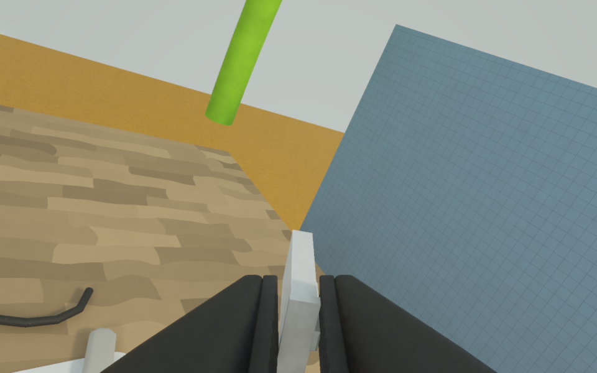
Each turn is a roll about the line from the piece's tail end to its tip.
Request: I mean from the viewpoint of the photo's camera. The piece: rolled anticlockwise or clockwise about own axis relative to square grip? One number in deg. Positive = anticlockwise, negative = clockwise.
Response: -11
